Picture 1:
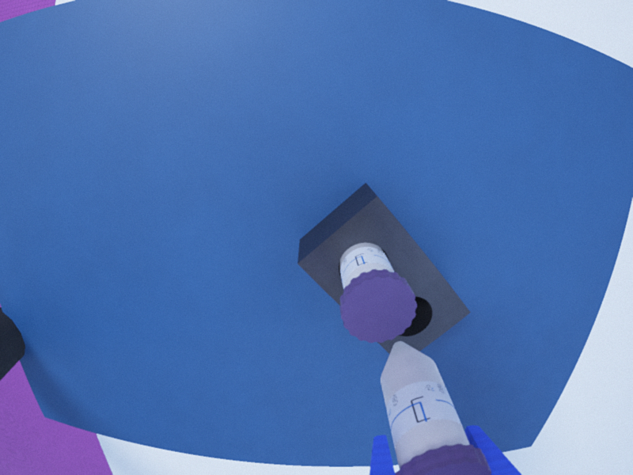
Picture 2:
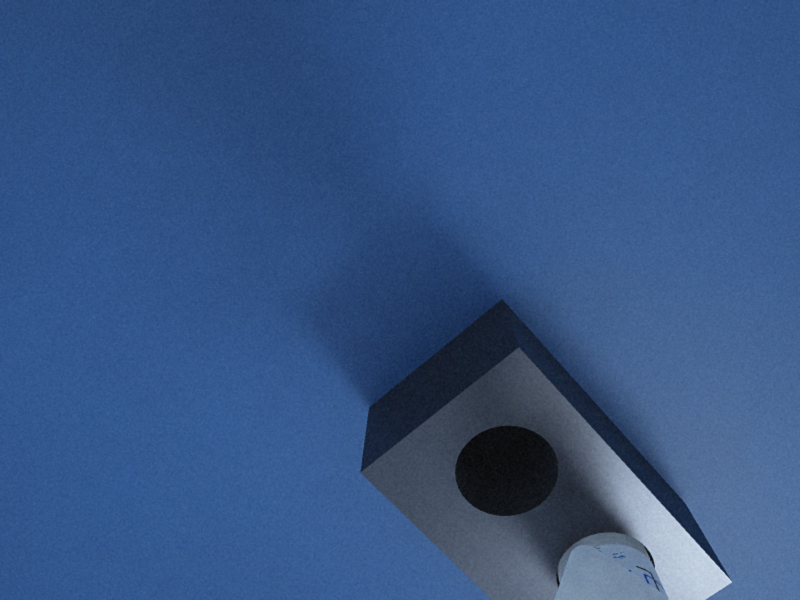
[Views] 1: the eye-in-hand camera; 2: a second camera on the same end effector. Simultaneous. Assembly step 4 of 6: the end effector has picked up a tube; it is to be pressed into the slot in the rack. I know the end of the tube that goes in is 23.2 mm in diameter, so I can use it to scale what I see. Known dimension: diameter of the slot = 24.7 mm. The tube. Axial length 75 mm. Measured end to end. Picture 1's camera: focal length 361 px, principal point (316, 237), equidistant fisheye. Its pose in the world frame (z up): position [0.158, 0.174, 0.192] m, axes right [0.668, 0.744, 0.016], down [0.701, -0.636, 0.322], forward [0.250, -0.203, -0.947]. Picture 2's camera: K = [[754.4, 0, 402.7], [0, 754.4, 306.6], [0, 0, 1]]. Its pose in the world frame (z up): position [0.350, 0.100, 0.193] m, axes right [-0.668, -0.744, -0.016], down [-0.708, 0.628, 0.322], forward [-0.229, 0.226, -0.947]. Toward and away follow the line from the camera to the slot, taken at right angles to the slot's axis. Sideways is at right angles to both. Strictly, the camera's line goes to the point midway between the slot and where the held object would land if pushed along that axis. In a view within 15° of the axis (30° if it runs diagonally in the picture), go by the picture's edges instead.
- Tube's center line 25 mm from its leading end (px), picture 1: (411, 383)
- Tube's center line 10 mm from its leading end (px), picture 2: (595, 590)
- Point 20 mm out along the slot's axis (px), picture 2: (517, 521)
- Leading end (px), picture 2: (583, 556)
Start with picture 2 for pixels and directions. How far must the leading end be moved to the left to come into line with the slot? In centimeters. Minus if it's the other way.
1.13
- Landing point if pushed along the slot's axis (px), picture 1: (387, 314)
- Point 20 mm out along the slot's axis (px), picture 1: (420, 338)
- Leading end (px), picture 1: (399, 346)
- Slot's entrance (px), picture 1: (410, 317)
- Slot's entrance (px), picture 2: (506, 471)
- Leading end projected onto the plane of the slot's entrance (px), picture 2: (558, 480)
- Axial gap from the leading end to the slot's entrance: 2.86 cm
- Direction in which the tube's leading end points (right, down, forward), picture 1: [0.00, -0.32, 0.95]
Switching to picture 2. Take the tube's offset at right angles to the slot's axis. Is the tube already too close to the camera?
No
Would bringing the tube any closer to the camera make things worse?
No
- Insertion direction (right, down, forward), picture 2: [0.02, -0.32, 0.95]
